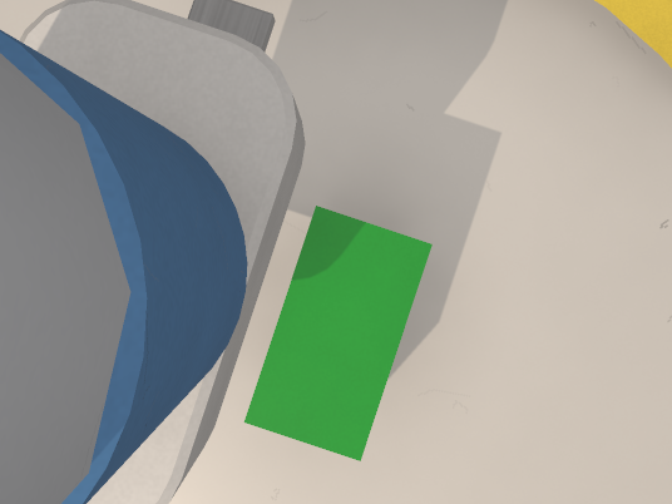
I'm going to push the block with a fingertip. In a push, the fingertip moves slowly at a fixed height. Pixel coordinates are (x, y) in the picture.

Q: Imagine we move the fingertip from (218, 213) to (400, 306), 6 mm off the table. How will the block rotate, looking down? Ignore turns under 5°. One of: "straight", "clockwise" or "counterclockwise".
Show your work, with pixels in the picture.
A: In the picture, it goes mostly right.
The center of mass is at (338, 322). Projected to the push's height, it's at (338, 315).
The push's line passes above the center of mass.
Pushing right, above the center of mass, turns it clockwise.
Answer: clockwise
